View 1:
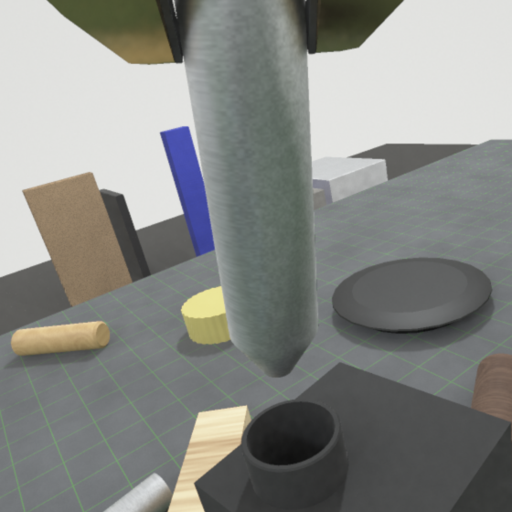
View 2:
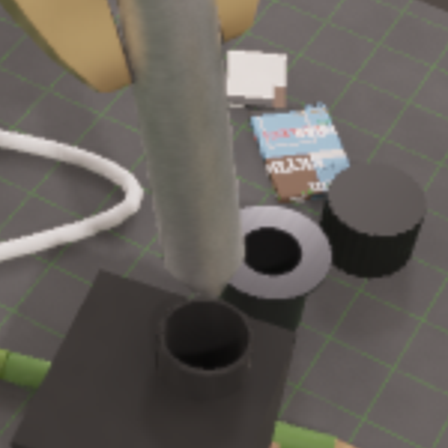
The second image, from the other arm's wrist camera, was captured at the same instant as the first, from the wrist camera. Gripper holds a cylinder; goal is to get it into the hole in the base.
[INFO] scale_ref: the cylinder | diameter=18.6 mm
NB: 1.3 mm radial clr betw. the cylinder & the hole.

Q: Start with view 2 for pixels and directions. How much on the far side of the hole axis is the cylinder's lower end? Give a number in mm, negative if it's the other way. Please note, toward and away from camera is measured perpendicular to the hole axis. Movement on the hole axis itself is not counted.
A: -0.2

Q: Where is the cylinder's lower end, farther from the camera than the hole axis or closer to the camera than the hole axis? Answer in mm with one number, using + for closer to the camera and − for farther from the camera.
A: 0.2

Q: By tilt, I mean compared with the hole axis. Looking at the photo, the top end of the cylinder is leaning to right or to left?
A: left

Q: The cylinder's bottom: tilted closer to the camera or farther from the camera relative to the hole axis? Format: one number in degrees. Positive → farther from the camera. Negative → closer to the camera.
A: -3

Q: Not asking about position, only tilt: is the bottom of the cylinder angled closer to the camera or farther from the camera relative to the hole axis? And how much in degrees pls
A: Closer, 3 degrees
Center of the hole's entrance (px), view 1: (290, 430)
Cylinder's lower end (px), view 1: (277, 366)
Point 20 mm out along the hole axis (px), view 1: (272, 360)
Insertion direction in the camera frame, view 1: [0.18, 0.90, 0.40]
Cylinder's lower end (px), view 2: (209, 288)
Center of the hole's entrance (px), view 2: (206, 334)
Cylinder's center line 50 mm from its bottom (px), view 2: (184, 119)
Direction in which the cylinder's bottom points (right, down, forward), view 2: [0.12, 0.61, 0.78]
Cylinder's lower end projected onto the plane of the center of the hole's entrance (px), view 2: (202, 335)
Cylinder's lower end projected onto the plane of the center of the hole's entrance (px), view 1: (293, 431)

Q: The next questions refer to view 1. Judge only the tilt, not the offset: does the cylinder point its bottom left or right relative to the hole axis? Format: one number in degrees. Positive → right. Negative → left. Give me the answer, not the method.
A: -6

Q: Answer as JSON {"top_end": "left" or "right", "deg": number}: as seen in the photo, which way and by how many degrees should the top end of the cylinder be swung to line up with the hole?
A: {"top_end": "left", "deg": 6}

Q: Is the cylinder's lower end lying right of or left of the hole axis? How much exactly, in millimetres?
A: Right, 0.8 mm

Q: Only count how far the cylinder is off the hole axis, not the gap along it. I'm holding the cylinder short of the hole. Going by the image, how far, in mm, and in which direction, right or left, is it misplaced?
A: 0.8 mm, right
